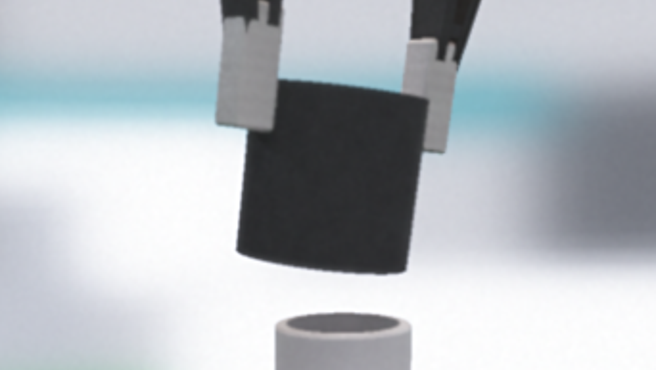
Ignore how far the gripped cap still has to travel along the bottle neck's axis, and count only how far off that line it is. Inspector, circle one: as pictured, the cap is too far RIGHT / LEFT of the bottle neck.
Left
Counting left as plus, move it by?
-3.7 mm
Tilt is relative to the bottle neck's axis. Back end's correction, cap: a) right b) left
b
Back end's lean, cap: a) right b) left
a
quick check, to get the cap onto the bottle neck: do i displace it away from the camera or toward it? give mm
toward the camera, 4.8 mm
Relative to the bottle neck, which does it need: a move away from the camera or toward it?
toward
